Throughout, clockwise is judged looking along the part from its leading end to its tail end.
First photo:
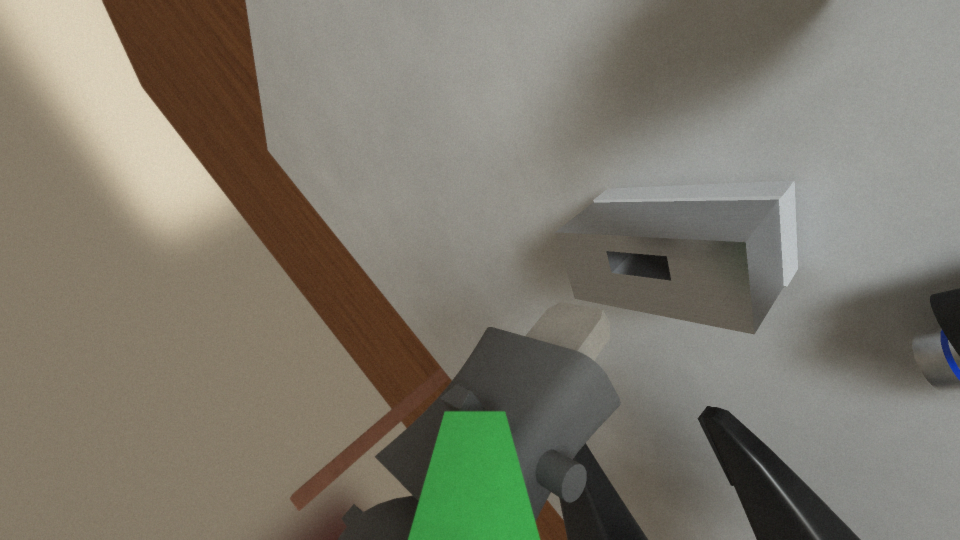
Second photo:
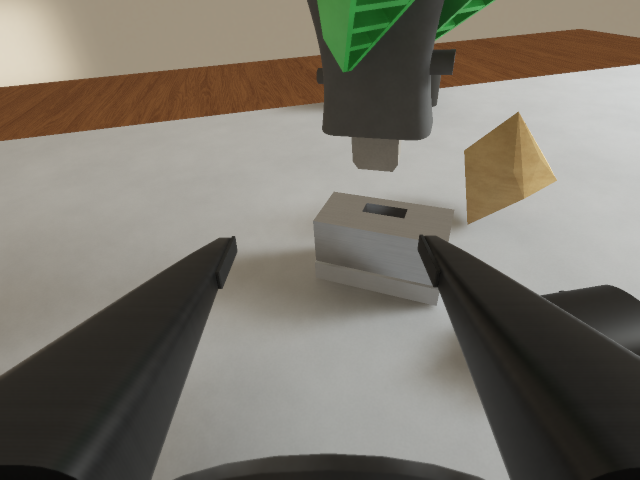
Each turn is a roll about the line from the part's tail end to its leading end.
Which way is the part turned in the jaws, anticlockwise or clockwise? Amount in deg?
32 deg clockwise
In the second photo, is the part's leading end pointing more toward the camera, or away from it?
away
